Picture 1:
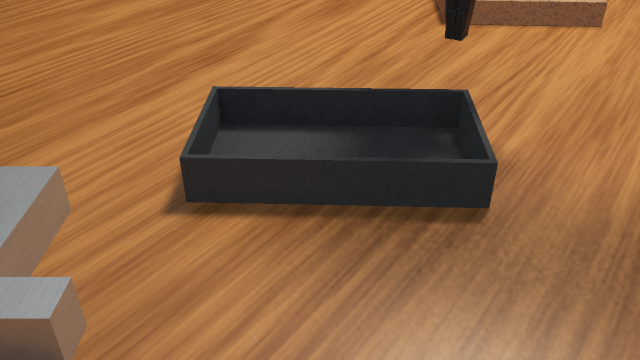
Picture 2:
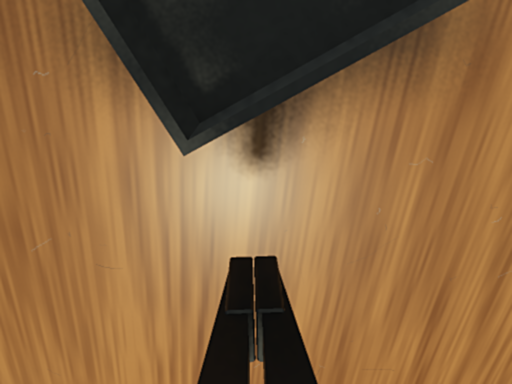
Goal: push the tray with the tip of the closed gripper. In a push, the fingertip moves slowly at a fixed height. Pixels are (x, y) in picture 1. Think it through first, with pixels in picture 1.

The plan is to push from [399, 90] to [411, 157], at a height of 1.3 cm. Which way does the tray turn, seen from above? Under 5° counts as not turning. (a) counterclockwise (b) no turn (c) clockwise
Center of mass: [337, 149]
Looking along the push, its line passes 4.9 cm left of the center of mass.
Pushing on the left turns it clockwise.
Answer: c
